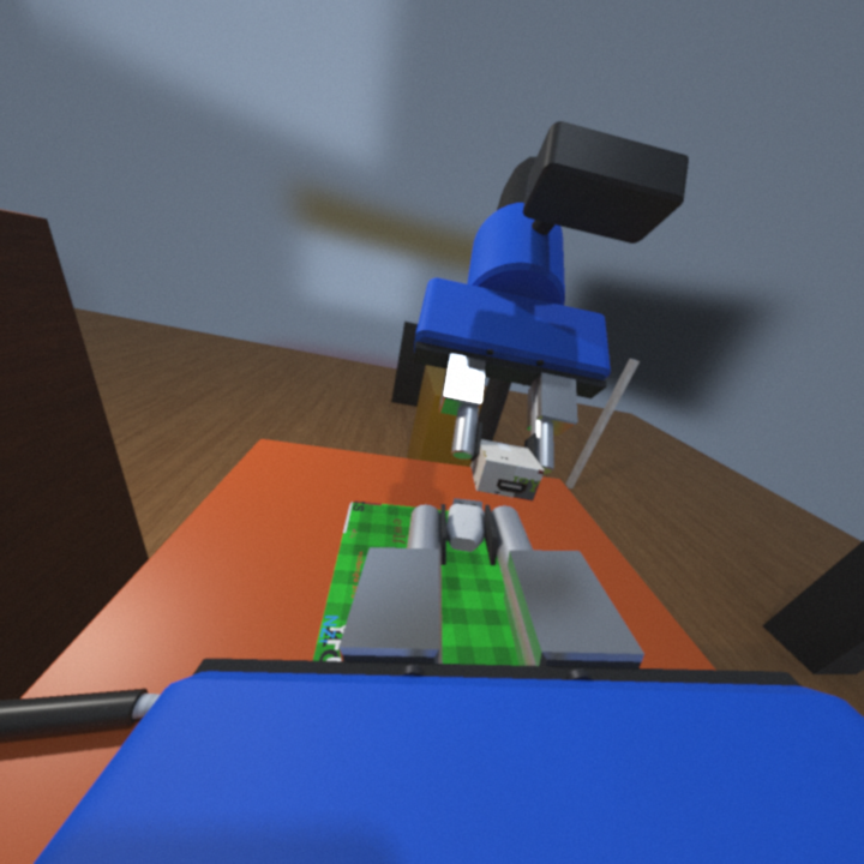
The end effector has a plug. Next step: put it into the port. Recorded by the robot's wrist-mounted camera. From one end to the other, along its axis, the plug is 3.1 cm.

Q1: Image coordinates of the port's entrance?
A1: (511, 486)
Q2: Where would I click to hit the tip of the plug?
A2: (467, 503)
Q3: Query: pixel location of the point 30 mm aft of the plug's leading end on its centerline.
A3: (463, 542)
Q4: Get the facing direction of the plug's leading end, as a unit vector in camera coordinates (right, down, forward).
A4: [0.18, -0.29, 0.94]
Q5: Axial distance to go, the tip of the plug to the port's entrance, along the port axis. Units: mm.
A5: 12.7 mm
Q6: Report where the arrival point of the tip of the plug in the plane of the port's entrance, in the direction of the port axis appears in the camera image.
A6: (465, 490)
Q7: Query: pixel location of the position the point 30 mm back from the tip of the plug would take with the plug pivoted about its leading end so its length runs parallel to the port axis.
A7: (475, 546)
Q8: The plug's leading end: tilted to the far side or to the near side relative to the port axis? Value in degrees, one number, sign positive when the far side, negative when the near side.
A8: 5
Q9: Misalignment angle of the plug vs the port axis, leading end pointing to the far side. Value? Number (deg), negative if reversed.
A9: 5
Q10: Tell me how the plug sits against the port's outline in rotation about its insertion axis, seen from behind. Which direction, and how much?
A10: Counterclockwise, 10 degrees
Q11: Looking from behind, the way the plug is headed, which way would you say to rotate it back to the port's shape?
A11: Clockwise.
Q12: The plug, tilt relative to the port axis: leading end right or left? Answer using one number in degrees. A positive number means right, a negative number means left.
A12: 8
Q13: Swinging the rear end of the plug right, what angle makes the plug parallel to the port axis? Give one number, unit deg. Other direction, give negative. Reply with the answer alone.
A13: 8
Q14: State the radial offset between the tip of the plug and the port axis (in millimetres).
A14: 24.7 mm
